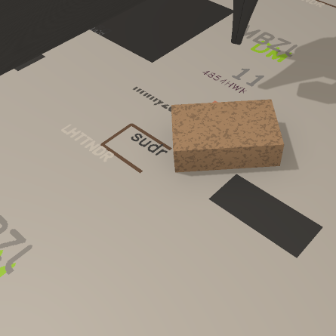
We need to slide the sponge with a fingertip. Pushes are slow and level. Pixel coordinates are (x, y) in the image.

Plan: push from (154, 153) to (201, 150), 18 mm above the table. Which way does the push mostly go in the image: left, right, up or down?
right

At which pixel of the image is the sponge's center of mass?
(224, 134)

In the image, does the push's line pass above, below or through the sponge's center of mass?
Below it

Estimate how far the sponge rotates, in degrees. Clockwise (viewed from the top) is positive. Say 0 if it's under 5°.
-14
